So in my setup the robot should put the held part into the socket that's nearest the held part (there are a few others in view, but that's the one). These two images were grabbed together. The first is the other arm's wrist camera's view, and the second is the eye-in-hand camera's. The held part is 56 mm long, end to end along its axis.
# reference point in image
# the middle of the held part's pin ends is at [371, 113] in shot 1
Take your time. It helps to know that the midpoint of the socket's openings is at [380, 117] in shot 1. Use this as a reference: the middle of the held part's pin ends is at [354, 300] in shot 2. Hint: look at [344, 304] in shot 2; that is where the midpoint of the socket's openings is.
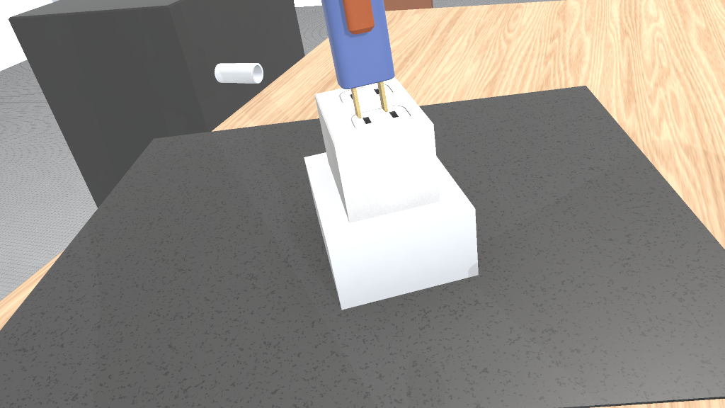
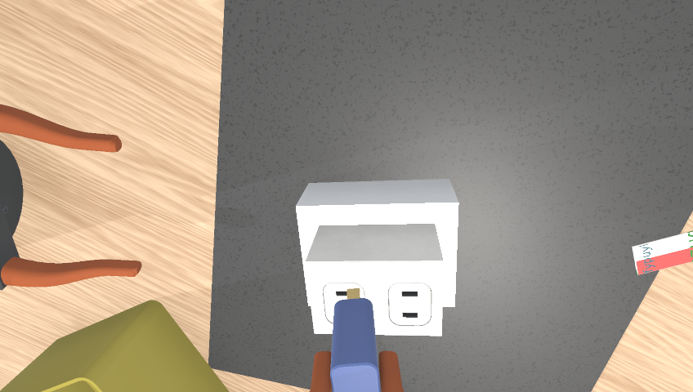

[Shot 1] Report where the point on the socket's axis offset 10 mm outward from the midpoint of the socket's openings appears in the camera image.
[377, 96]

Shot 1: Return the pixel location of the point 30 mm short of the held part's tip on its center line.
[360, 48]

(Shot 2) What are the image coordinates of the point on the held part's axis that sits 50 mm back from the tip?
[356, 379]

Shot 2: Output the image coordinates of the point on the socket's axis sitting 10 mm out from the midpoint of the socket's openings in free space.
[342, 317]

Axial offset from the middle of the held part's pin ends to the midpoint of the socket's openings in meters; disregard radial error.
0.0004 m

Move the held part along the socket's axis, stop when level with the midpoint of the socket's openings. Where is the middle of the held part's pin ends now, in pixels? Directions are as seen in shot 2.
[354, 299]

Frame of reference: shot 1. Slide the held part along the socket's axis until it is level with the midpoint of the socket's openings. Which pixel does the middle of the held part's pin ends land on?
[372, 114]

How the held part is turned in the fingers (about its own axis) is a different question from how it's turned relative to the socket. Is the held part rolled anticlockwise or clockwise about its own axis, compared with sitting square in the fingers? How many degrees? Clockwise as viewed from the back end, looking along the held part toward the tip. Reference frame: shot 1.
anticlockwise, 5°

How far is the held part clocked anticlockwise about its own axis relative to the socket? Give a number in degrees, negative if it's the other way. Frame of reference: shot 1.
2

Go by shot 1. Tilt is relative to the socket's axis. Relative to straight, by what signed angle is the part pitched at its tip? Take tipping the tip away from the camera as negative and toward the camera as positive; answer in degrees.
+6°

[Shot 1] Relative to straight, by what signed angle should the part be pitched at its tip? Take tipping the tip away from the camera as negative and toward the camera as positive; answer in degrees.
-6°

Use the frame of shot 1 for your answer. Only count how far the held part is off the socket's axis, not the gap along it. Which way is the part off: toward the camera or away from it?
Away from the camera, 4.8 mm.

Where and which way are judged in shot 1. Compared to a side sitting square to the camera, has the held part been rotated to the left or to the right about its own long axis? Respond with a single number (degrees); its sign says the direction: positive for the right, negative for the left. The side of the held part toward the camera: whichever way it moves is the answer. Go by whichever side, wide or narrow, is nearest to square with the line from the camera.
11

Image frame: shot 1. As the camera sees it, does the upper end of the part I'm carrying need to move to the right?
Yes

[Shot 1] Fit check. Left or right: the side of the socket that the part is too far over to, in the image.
Left

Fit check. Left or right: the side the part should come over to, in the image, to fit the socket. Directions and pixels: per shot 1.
Right

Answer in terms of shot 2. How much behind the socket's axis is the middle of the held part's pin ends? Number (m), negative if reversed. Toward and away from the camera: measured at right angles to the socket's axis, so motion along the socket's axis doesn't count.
-0.0038

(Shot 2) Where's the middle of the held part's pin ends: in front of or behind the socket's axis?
in front

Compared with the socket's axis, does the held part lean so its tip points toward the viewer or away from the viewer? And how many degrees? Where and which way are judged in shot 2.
away, 2°
